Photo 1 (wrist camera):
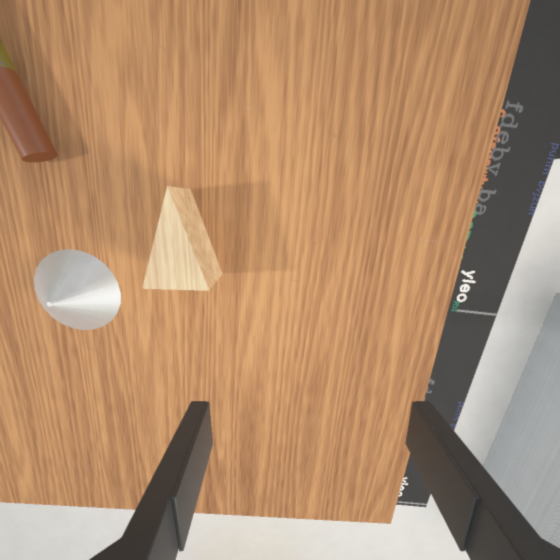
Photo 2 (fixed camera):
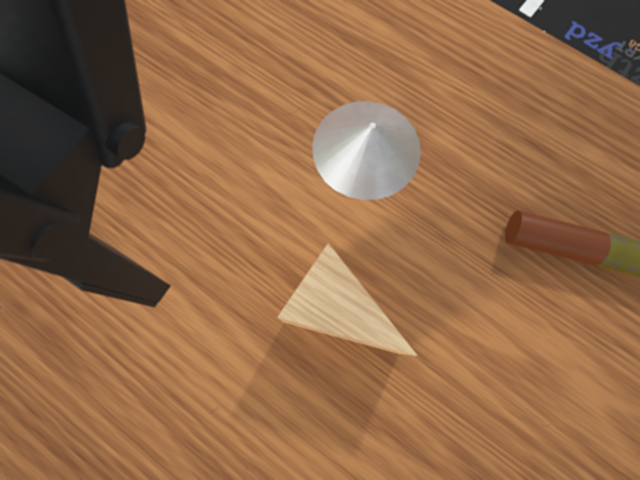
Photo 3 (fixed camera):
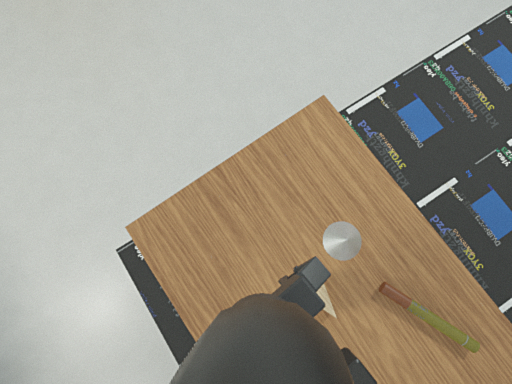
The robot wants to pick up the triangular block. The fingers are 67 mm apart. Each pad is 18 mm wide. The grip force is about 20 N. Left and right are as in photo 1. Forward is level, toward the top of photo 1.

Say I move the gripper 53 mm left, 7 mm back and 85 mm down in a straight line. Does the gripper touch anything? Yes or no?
No
